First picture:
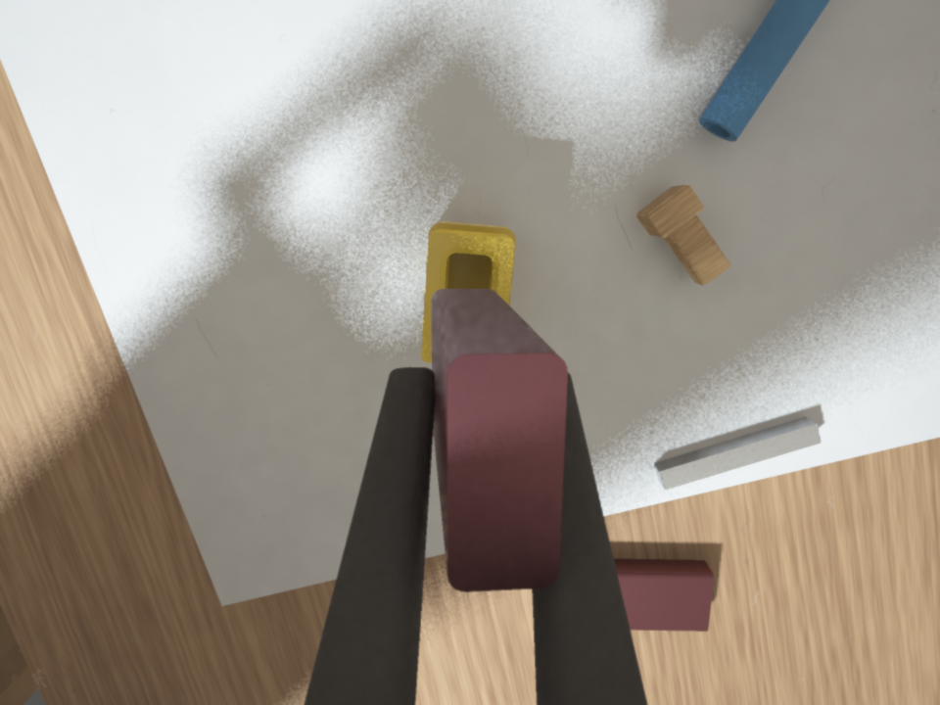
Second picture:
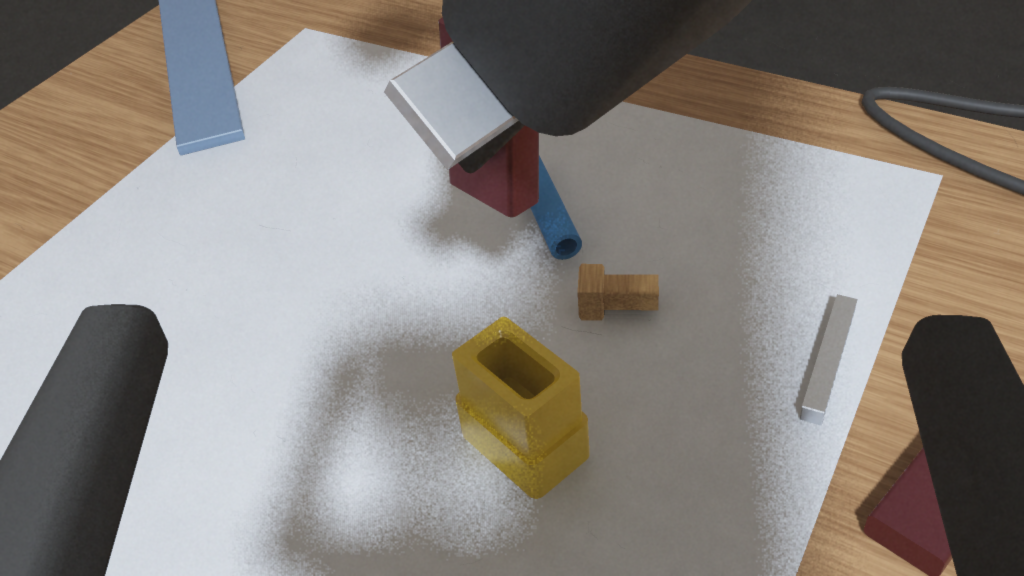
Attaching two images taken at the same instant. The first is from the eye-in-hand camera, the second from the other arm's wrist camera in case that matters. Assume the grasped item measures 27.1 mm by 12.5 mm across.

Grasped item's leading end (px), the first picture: [465, 361]
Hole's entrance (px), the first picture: [466, 301]
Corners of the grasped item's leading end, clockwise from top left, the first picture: [431, 288], [499, 288], [496, 429], [432, 430]
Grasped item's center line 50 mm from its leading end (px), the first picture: [503, 472]
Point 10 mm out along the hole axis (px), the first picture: [466, 306]
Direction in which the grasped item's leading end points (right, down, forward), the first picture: [-0.09, -0.23, 0.97]
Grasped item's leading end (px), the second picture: [493, 191]
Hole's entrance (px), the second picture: [514, 363]
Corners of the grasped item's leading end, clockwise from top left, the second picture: [446, 181], [476, 164], [541, 200], [511, 219]
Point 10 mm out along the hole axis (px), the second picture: [512, 345]
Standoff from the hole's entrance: 77.3 mm
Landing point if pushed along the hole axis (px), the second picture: [515, 361]
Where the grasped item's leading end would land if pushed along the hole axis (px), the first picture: [470, 300]
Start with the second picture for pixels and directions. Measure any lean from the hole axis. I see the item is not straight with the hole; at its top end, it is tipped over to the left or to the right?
It is tipped to the right.
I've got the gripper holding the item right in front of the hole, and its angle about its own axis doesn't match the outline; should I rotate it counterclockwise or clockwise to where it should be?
Rotate it 4° clockwise.
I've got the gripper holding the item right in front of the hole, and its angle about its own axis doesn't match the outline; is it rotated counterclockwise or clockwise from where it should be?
It's rotated 4° counterclockwise from where it should be.
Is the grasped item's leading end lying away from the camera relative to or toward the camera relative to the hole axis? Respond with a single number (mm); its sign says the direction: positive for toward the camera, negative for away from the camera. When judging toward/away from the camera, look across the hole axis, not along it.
-1.0
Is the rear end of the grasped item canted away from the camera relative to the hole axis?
Yes
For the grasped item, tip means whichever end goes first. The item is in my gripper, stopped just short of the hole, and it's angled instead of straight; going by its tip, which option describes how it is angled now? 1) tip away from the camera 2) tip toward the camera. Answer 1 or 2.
2
